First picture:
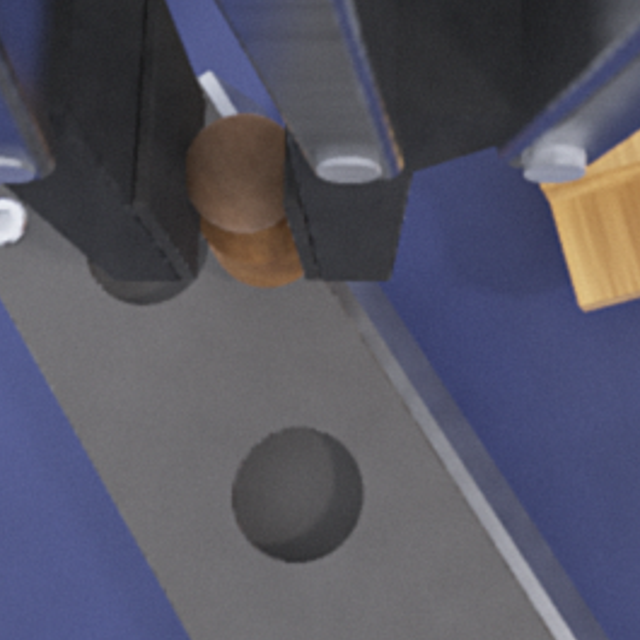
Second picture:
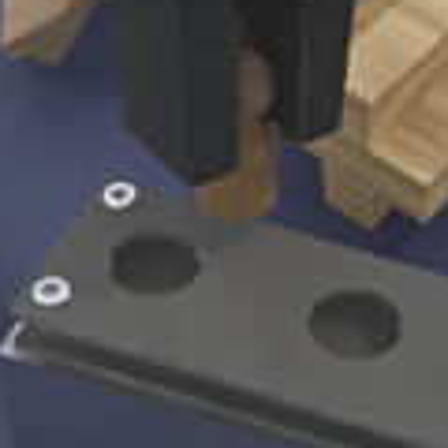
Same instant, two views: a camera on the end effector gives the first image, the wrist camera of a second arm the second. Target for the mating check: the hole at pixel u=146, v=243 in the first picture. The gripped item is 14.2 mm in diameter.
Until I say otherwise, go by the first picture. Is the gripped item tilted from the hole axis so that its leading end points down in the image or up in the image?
down

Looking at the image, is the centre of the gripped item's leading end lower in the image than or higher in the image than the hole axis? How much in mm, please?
lower, 0.4 mm

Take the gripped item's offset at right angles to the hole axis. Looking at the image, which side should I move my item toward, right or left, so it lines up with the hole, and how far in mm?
Left, 17.2 mm

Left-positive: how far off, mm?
-17.2 mm

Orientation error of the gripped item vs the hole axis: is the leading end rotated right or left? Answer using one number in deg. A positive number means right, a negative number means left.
-2

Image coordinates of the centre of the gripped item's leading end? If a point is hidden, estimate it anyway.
(268, 233)

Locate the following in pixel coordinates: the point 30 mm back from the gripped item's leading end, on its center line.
(237, 156)

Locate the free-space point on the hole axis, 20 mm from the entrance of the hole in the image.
(105, 208)

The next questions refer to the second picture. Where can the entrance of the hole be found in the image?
(155, 262)

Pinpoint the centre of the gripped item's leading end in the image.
(236, 197)

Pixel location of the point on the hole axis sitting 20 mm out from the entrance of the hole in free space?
(150, 179)

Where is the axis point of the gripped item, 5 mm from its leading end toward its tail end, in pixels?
(236, 175)

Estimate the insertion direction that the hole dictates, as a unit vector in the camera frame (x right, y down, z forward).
[-0.08, 0.71, 0.70]

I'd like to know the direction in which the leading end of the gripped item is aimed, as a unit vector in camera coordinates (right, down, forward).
[-0.08, 0.76, 0.65]

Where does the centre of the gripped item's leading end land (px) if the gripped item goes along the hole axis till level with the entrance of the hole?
(236, 225)

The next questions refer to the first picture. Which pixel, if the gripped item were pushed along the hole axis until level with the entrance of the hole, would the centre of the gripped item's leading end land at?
(277, 244)

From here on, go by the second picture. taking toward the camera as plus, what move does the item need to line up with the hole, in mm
+8.7 mm

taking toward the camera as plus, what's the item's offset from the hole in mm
-8.7 mm

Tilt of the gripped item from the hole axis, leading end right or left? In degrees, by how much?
0°
